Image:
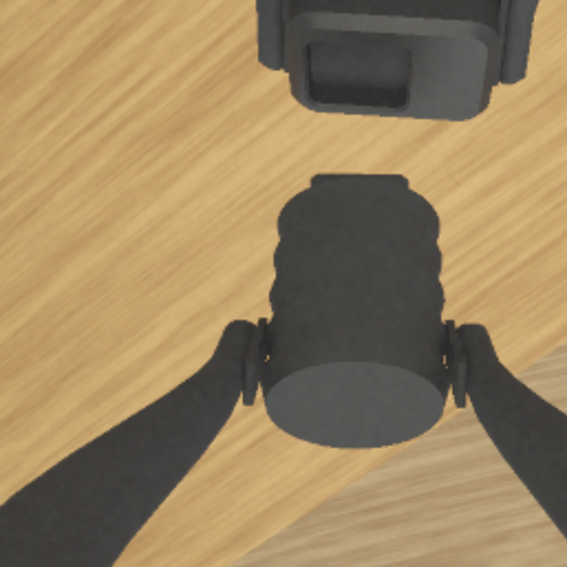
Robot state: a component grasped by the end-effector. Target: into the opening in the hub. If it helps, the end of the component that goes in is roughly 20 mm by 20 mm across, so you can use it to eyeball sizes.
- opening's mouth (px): [357, 78]
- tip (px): [359, 205]
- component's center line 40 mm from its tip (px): [355, 380]
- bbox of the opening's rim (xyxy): [305, 42, 409, 111]
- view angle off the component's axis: 48 degrees
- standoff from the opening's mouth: 24.5 mm
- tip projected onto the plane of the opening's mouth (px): [367, 109]
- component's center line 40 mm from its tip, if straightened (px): [341, 400]

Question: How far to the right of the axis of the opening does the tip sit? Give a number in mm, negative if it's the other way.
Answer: 2.9

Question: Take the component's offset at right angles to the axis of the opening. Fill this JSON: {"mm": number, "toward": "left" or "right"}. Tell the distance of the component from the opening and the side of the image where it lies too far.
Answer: {"mm": 2.9, "toward": "right"}

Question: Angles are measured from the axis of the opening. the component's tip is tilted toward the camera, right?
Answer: no

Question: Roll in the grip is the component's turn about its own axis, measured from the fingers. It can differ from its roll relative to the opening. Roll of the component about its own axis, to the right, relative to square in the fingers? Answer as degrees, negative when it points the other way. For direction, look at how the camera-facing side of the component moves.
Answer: 0

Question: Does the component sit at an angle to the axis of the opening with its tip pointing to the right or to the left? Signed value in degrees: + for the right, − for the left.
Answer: -3

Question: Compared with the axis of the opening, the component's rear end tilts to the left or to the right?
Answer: right

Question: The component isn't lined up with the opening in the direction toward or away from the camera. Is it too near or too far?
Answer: Too far

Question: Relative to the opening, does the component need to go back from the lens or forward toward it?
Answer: Forward toward the lens, 11.0 mm.

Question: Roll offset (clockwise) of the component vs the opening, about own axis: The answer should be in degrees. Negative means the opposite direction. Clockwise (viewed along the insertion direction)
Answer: 0
